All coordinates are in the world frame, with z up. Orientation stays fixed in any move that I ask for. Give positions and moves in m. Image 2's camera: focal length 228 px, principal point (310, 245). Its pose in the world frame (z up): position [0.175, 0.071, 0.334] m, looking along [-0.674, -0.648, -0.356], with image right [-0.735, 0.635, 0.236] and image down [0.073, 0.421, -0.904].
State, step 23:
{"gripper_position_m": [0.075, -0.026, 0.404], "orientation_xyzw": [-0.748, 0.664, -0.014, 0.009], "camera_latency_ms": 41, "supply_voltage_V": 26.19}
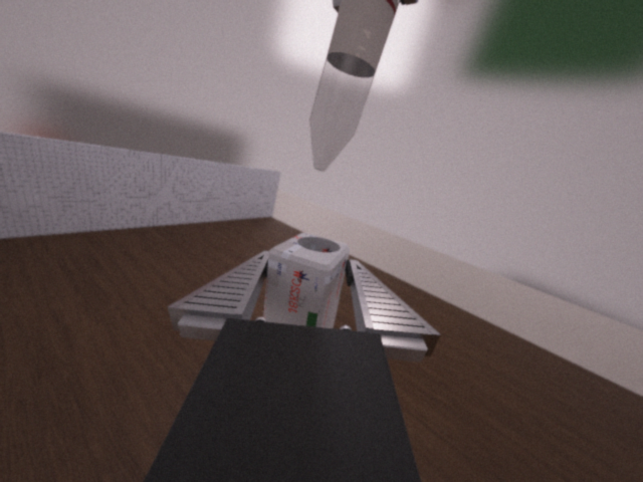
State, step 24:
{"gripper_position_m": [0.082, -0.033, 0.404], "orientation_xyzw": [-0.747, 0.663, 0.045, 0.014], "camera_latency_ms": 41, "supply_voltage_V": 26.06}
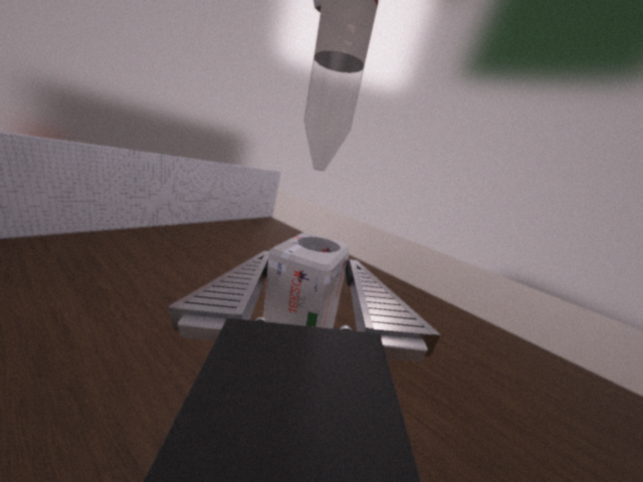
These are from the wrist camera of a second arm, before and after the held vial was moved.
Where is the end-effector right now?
[0.082, -0.033, 0.404]
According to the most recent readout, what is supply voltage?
26.06 V
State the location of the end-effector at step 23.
[0.075, -0.026, 0.404]
